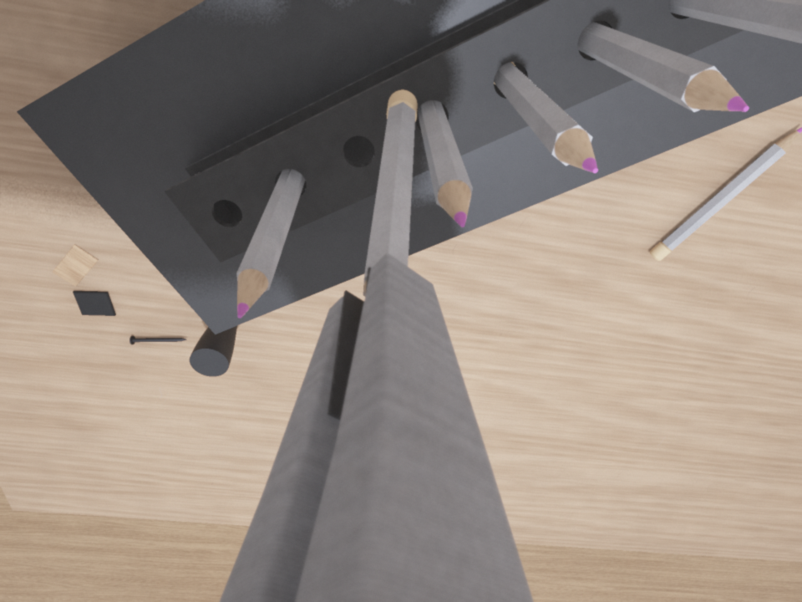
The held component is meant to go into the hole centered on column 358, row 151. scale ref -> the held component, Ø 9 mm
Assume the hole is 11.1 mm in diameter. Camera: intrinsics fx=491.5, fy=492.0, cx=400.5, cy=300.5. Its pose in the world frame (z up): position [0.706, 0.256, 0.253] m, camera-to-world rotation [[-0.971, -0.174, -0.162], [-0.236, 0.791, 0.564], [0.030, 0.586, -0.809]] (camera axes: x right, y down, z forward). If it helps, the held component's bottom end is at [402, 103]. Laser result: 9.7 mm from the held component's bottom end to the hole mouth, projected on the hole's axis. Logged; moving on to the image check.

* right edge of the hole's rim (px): [374, 152]
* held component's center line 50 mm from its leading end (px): [394, 187]
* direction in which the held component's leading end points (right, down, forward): [0.04, -0.69, 0.73]
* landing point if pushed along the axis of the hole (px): [401, 95]
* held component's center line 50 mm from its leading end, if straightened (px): [410, 161]

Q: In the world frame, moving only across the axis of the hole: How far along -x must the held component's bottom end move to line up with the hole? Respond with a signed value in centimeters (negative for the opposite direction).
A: -1.01

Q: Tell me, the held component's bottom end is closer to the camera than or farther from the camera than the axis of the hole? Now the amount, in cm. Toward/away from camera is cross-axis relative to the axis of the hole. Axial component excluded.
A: closer, 1.89 cm

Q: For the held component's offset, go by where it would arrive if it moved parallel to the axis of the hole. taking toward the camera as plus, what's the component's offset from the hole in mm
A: +18.9 mm

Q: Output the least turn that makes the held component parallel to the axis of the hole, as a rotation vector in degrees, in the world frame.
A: [8, -2, 0]

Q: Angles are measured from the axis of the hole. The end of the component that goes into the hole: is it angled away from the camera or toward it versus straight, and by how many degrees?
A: Toward the camera, 8°

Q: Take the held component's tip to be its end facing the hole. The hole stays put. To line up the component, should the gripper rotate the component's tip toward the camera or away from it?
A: Rotate the tip 8° away from the camera.

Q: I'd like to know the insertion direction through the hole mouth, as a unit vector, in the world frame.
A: [0.00, 0.00, -1.00]

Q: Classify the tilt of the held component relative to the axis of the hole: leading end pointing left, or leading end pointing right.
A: right

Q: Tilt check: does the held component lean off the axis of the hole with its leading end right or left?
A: right
